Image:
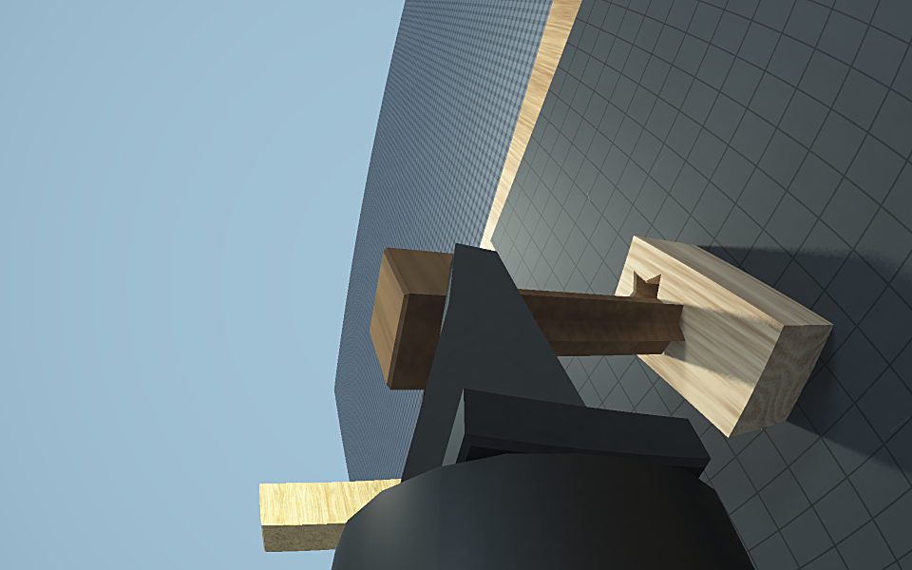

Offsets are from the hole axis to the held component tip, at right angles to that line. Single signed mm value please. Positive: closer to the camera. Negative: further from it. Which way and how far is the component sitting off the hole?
13.6

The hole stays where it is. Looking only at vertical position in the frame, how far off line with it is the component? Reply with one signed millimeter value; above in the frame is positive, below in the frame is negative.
-9.7 mm

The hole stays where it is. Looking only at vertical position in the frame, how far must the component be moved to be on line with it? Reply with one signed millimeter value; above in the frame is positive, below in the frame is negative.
+9.7 mm
